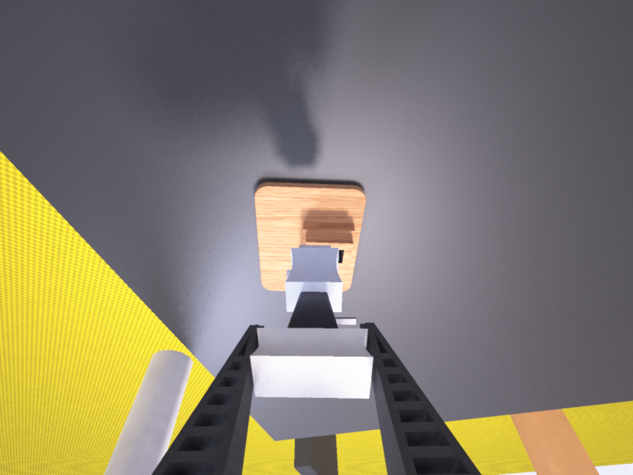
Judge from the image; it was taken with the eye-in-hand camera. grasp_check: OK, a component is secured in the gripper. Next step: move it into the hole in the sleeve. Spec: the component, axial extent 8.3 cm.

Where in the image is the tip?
x=315, y=252
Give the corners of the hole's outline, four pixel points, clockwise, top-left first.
x=313, y=248, x=344, y=249, x=342, y=263, x=312, y=262
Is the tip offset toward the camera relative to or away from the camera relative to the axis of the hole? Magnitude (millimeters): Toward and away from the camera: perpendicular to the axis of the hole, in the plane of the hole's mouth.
24 mm toward
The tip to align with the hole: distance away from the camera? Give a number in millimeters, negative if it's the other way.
24
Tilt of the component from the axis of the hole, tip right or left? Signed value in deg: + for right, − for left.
1
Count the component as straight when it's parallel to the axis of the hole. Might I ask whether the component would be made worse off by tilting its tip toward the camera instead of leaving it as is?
No
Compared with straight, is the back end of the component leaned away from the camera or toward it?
Toward the camera
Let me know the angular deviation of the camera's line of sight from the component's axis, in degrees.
30
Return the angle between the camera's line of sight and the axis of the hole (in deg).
43
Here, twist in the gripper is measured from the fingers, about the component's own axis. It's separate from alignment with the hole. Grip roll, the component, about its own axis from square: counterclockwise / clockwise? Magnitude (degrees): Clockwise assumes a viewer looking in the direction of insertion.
0°
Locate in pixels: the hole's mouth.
x=328, y=256
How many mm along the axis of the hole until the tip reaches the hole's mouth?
22 mm
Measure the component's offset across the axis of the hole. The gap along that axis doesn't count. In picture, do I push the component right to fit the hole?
Yes
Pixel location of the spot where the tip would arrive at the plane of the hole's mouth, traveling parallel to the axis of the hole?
x=314, y=227
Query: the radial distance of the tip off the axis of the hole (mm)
25
